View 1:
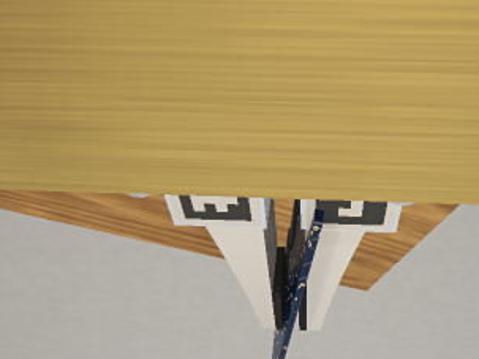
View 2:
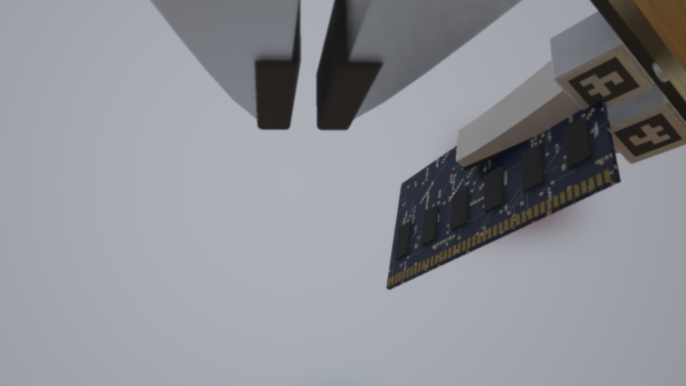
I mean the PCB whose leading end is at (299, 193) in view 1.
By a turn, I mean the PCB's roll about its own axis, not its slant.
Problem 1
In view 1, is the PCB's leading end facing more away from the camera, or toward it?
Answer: away
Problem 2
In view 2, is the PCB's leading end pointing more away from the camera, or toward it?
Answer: toward
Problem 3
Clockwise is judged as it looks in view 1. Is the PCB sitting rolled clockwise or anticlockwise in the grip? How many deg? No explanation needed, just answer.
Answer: clockwise, 9.4°
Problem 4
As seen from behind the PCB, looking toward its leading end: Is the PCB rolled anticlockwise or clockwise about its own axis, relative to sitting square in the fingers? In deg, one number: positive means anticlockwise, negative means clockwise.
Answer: -9.4
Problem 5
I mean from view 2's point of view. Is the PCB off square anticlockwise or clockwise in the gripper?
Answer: anticlockwise
